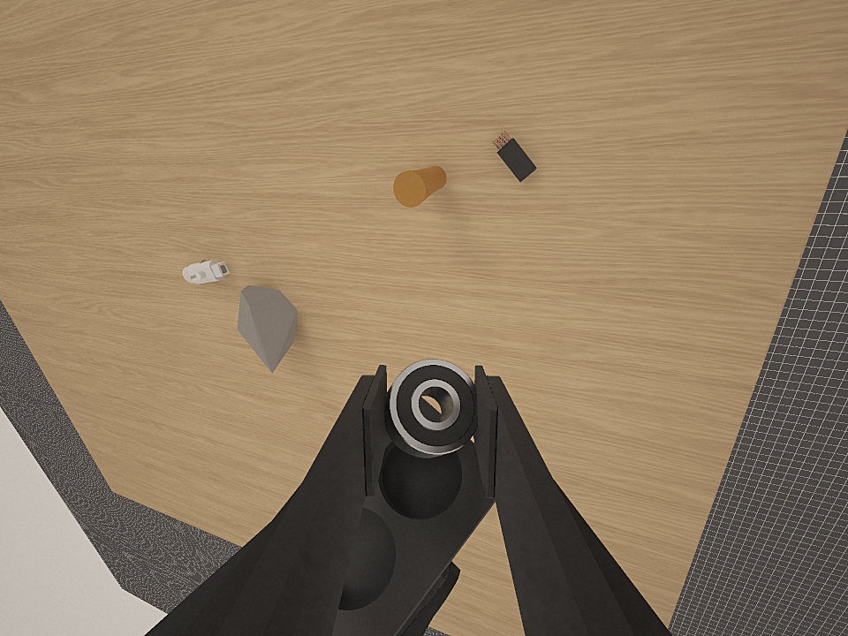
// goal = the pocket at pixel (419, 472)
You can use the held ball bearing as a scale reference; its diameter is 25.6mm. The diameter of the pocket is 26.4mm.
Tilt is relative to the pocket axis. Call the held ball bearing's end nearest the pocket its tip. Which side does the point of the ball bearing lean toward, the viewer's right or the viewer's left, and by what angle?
The viewer's left, 14°
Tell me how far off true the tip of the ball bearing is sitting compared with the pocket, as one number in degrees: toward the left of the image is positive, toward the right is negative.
14°
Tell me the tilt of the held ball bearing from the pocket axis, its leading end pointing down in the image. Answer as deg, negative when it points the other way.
-1
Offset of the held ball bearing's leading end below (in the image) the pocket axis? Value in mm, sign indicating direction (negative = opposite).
-15.9
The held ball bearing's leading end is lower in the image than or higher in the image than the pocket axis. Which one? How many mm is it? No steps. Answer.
higher, 15.9 mm
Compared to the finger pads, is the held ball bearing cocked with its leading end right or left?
left
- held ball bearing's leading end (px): [425, 412]
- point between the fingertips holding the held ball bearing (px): [430, 400]
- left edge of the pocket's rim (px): [377, 472]
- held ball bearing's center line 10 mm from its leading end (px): [433, 406]
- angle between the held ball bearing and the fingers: 38 deg
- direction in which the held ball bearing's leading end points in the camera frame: [-0.22, 0.38, 0.90]
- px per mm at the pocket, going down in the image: 3.4
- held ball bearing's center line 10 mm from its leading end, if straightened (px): [424, 405]
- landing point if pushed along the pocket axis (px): [426, 421]
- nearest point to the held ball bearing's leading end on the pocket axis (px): [418, 469]
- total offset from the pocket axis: 16.0 mm
